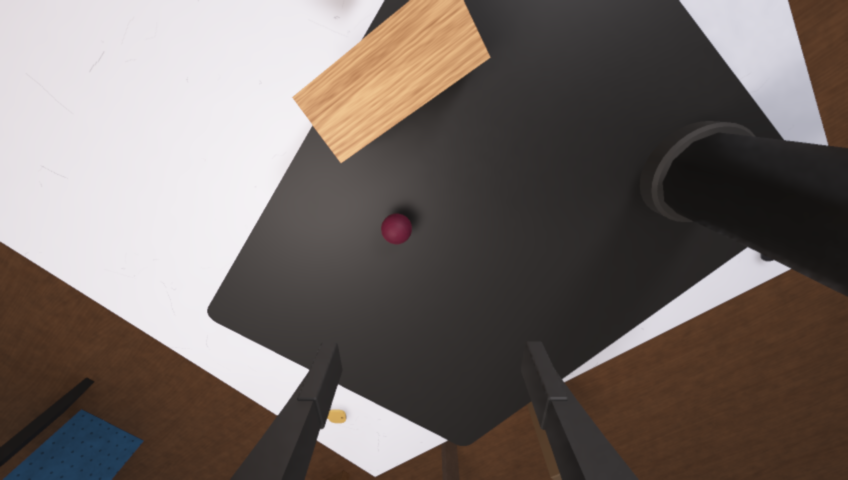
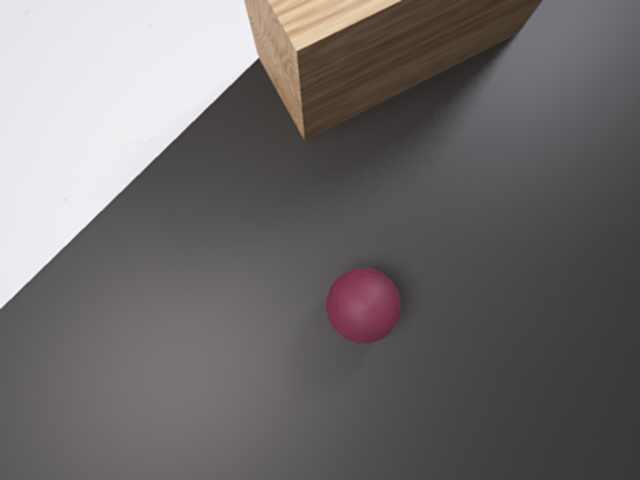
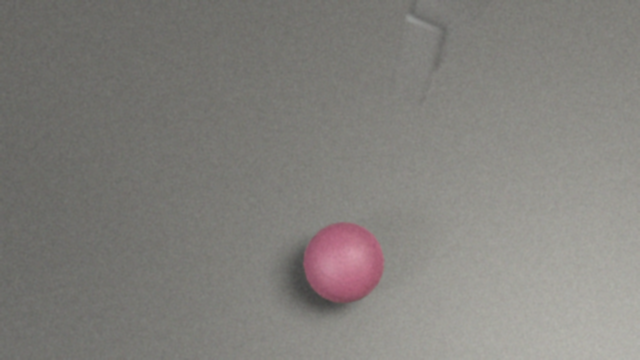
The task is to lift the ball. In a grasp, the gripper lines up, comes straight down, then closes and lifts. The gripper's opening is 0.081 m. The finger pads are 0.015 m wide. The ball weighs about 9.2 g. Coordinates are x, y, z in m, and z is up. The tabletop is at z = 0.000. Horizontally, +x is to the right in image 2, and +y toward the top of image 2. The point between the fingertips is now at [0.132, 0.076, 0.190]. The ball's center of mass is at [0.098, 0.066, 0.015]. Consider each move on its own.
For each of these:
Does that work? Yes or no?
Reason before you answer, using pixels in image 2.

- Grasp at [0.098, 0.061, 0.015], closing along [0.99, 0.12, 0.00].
Open fingertips: [266, 329] and [461, 306]
Their height above the table: 0.015 m
Way in: clear.
The fingers overlap it by 0.016 m from their tips.
Width at the pads: 0.030 m
Once gripped, the pads press on it head-on.
Weight: about 9.2 g
Center of mass: [363, 305], 0.005 m horizontally from the middle of where it's gripped
The pads can hold that.
Answer: Yes

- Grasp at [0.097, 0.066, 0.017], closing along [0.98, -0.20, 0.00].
Open fingertips: [264, 285] and [459, 325]
Their height above the table: 0.017 m
Way in: clear.
The fingers overlap it by 0.013 m from their tips.
Width at the pads: 0.029 m
Once gripped, the pads press on it about 10° from head-on.
Weight: about 9.2 g
Center of mass: [363, 305], 0.001 m horizontally from the middle of where it's gripped
The pads can hold that.
Answer: Yes
